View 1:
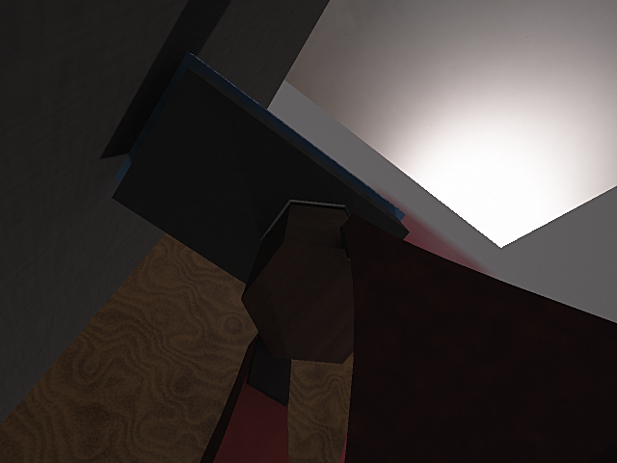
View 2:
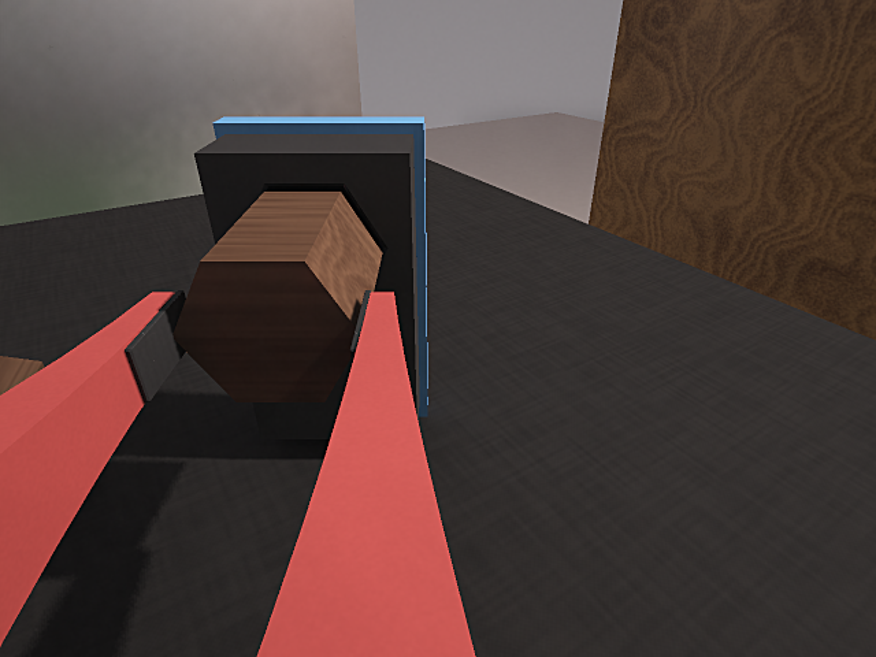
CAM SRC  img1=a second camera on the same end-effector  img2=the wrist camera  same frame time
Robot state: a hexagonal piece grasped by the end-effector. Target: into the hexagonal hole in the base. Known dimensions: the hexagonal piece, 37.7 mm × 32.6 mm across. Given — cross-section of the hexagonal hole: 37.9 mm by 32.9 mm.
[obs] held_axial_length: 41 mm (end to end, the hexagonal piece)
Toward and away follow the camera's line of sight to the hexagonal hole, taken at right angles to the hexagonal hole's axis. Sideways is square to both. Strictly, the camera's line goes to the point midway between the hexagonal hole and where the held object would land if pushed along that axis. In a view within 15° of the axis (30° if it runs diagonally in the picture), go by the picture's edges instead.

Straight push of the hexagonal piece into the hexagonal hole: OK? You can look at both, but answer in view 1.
Yes. It's lined up and straight, so guide it straight in.
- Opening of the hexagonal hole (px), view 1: x=312, y=248
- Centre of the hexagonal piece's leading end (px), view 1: x=312, y=251
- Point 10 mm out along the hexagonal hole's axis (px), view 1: x=312, y=258
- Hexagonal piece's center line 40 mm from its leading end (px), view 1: x=314, y=304
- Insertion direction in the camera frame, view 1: [0.00, -0.29, 0.96]
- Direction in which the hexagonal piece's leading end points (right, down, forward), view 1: [0.00, -0.29, 0.96]
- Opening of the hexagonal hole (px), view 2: x=312, y=248
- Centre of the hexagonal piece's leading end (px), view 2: x=310, y=253
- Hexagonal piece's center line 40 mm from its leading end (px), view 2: x=269, y=334
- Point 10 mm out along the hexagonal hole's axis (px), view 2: x=304, y=264
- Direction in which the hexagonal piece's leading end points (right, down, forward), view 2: [0.00, -0.52, 0.85]
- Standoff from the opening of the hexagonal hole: 3.0 mm
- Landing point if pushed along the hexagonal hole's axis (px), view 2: x=313, y=248
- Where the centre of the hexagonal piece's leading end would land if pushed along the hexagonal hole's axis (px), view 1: x=312, y=248
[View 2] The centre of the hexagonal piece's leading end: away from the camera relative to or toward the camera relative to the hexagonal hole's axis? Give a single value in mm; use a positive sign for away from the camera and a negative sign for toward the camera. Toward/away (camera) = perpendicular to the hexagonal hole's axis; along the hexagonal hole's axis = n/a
0.0
